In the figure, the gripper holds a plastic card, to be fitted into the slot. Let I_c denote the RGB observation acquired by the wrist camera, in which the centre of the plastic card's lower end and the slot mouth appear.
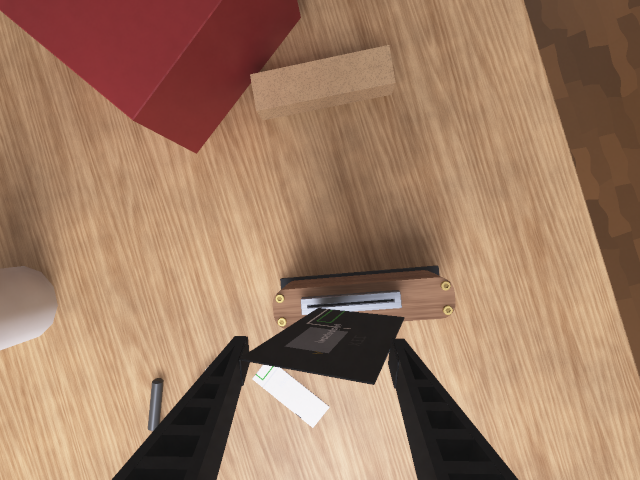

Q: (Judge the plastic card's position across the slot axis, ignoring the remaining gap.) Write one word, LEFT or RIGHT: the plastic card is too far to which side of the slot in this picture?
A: RIGHT

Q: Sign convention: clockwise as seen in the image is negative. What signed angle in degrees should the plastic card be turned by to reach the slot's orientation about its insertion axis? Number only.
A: 6.1

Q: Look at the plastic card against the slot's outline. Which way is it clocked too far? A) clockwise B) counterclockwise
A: A

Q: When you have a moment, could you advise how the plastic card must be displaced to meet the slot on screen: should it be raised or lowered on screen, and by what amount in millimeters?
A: Raised, 4.0 mm

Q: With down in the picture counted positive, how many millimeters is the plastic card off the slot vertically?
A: 4.0 mm

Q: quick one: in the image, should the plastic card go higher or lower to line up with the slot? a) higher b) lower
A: a

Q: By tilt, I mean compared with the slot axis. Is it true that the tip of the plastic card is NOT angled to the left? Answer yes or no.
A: yes

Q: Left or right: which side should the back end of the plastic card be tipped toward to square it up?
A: Right

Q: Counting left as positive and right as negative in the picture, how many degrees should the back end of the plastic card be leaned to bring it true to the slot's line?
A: -16.5°
